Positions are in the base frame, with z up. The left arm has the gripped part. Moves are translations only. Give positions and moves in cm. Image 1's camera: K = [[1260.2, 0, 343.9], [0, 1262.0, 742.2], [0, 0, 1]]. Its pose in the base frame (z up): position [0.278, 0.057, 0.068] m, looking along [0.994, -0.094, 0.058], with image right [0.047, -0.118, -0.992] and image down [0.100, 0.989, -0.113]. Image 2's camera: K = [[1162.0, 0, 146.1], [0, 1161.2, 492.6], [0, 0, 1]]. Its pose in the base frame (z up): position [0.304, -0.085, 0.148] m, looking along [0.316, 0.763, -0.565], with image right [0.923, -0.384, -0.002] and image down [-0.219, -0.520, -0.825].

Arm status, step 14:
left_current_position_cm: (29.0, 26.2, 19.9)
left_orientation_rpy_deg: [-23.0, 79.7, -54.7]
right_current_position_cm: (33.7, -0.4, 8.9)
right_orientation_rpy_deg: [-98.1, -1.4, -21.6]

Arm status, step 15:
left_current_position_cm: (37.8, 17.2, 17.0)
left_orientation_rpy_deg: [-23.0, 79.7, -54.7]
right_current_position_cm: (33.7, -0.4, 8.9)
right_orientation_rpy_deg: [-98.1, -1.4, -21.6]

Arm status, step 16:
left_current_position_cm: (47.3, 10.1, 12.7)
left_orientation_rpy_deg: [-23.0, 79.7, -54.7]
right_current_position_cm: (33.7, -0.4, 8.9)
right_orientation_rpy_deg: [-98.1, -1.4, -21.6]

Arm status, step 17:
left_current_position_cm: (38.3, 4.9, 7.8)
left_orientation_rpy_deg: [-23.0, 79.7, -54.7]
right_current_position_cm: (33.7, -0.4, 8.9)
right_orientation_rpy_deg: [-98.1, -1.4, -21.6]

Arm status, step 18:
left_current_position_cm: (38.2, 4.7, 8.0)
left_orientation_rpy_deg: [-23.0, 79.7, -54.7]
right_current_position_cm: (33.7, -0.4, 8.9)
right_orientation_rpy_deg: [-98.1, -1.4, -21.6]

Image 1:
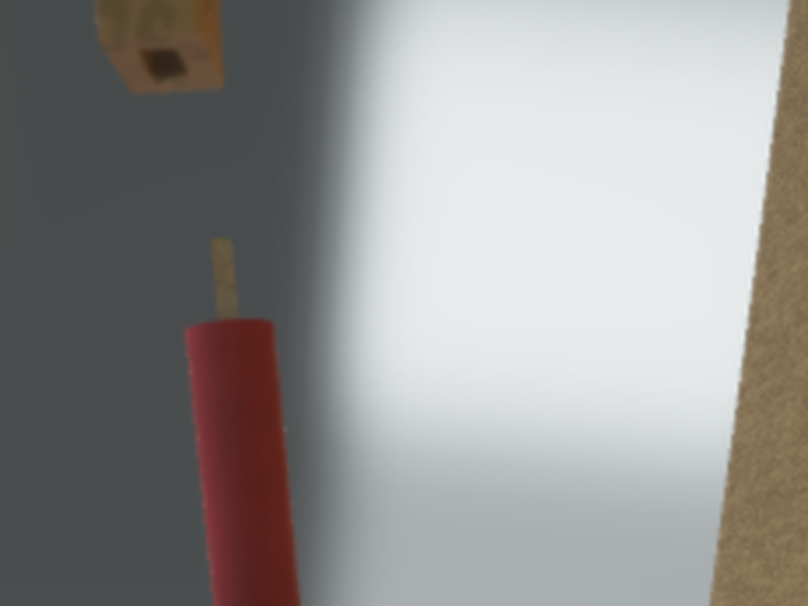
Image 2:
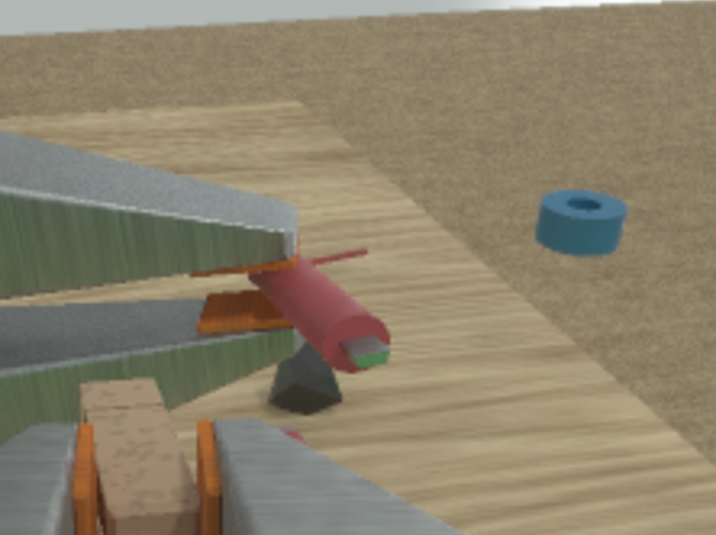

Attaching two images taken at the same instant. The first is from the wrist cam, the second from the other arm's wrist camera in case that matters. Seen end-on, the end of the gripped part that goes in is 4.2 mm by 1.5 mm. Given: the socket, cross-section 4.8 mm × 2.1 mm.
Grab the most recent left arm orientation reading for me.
[-23.0, 79.7, -54.7]
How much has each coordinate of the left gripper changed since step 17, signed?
(-0.1, -0.2, 0.2)
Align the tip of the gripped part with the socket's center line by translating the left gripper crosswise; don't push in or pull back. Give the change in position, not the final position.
(-2.8, 0.7, -0.2)
